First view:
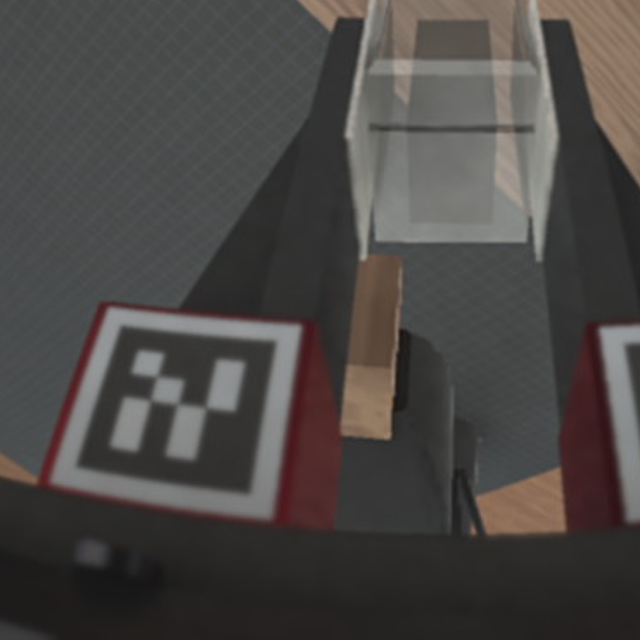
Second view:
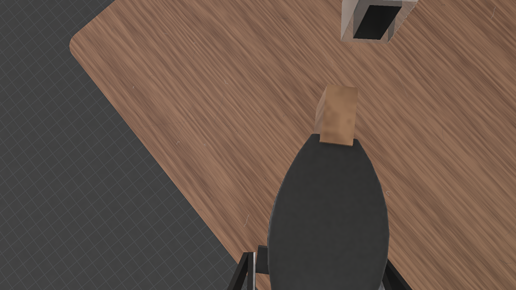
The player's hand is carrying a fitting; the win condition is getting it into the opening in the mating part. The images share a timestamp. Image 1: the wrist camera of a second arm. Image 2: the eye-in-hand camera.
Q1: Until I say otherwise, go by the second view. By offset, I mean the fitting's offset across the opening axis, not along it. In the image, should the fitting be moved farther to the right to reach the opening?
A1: Yes
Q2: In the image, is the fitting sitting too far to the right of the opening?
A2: No
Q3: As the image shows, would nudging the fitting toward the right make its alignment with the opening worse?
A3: No
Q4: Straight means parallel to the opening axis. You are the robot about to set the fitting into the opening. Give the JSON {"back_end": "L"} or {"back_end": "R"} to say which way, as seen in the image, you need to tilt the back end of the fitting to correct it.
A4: {"back_end": "R"}
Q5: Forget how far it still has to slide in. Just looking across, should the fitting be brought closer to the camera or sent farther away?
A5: farther away
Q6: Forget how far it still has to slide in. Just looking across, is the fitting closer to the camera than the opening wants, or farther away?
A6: closer
